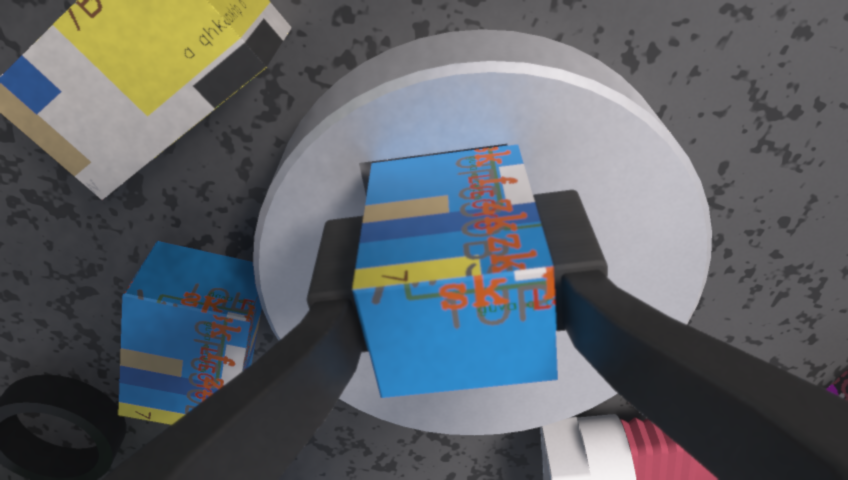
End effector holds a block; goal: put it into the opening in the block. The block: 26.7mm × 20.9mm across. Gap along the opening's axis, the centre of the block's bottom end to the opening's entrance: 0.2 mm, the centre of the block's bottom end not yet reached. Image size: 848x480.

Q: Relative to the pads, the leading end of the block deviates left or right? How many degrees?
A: 0 degrees
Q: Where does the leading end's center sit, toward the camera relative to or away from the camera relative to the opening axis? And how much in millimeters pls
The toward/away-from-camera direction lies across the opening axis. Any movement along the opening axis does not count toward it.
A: toward, 0.3 mm
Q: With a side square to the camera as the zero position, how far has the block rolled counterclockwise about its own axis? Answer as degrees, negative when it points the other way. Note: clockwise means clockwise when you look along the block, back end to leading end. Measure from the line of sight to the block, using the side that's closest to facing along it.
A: 3
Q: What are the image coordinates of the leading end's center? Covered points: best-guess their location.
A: [451, 202]
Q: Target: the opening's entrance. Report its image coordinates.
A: [440, 203]
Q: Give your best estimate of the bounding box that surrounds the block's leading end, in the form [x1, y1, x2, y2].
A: [374, 145, 522, 253]
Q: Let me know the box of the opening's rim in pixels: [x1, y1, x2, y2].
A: [358, 143, 515, 258]
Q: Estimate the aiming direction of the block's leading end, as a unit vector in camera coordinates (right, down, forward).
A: [0.00, -0.55, 0.84]
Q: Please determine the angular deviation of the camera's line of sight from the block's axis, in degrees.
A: 30 degrees
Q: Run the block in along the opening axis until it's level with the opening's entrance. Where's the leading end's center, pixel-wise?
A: [451, 201]
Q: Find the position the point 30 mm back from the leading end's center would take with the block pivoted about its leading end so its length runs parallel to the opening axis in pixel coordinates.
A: [458, 300]
